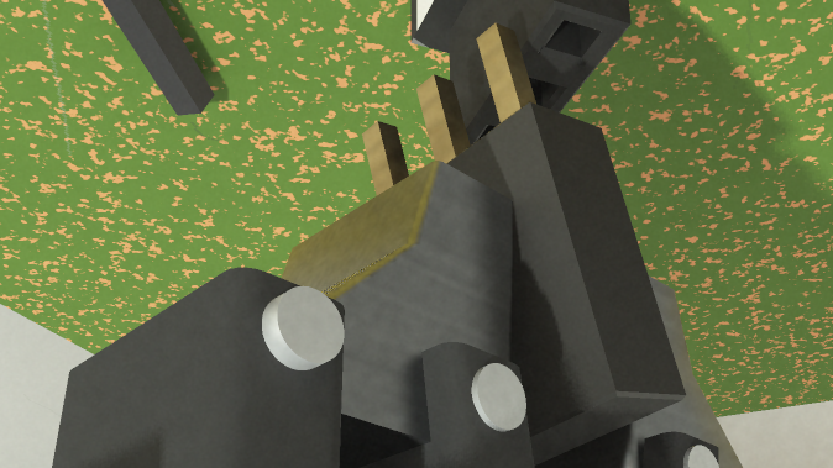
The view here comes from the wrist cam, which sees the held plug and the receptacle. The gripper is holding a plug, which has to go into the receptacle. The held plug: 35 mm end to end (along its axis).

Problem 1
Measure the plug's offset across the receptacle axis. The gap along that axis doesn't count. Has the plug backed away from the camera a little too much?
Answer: No
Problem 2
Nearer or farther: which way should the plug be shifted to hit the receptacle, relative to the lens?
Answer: Farther
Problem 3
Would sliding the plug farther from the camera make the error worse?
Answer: No
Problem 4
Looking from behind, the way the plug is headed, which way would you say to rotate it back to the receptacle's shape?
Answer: Counterclockwise.
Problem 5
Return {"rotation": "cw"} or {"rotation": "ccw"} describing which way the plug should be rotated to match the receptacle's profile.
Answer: {"rotation": "ccw"}
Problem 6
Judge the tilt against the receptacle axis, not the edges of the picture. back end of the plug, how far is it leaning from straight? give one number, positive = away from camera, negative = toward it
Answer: +6°
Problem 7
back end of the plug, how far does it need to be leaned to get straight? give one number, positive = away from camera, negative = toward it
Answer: -6°
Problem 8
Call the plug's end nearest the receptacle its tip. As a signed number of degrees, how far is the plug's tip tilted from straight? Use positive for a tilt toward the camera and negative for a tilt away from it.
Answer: +6°
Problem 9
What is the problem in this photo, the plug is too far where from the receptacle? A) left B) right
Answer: A
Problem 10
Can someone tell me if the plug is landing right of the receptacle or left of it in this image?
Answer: It's landing left of it.
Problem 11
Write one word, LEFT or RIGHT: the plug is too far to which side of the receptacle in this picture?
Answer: LEFT
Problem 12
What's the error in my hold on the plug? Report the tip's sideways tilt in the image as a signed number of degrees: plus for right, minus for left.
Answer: -12°
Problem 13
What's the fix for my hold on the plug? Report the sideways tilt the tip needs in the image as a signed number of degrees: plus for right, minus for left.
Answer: 12°
